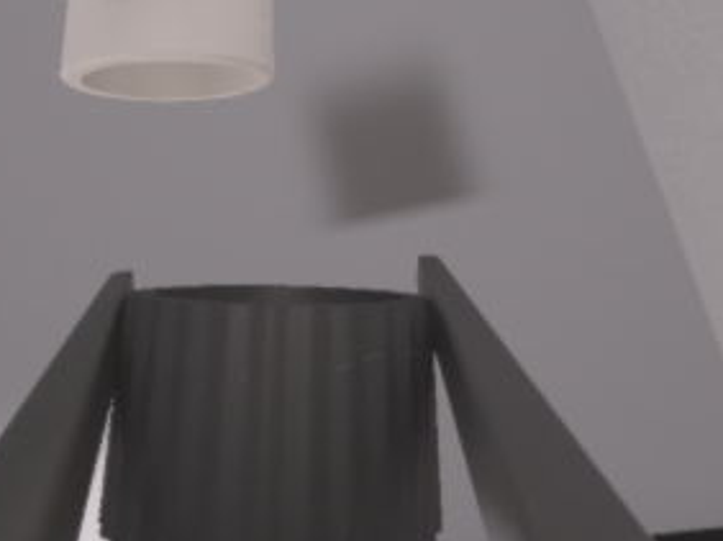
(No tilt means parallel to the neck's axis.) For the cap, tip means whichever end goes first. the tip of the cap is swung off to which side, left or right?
right
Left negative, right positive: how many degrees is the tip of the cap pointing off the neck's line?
4°
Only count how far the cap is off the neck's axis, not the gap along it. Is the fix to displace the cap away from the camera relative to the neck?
Yes
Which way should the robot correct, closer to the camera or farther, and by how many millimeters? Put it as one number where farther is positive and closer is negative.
+3.1 mm
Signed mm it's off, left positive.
-13.1 mm
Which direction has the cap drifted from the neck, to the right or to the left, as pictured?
It has drifted to the right.
